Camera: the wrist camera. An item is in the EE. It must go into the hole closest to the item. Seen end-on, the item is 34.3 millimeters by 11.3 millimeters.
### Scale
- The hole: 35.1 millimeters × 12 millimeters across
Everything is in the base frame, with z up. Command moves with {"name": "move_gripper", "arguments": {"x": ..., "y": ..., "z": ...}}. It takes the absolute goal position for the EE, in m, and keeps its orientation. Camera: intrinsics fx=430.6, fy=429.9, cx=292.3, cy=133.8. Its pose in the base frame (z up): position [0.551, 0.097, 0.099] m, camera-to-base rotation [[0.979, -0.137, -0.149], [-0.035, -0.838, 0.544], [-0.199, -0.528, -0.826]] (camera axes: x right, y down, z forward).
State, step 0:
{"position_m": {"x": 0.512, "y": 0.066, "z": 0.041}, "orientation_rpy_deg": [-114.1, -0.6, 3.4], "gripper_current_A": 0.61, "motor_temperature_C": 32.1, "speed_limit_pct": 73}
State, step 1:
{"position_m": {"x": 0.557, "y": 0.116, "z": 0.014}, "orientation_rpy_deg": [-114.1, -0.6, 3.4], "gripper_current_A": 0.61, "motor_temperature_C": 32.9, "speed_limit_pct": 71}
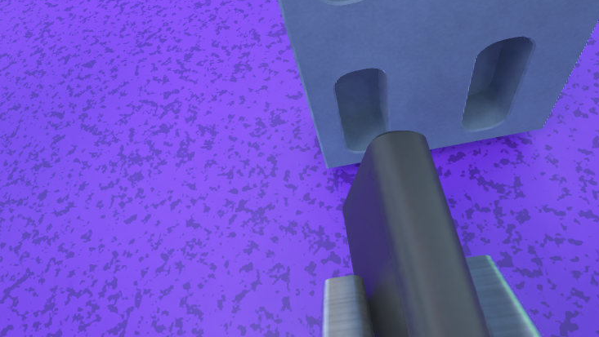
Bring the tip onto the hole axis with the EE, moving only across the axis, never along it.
{"name": "move_gripper", "arguments": {"x": 0.557, "y": 0.116, "z": 0.007}}
